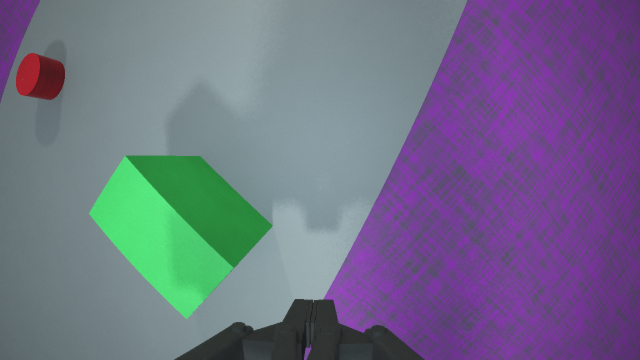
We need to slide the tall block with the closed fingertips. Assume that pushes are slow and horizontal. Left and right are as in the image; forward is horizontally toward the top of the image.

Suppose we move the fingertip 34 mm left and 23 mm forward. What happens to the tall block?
It slides along with almost no turn.

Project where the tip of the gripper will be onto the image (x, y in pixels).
[228, 253]
